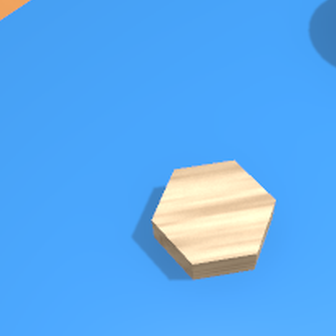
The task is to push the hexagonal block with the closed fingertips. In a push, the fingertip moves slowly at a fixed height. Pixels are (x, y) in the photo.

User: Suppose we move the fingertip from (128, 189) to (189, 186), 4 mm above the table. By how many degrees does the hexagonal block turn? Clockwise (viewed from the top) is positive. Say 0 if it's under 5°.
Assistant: 14
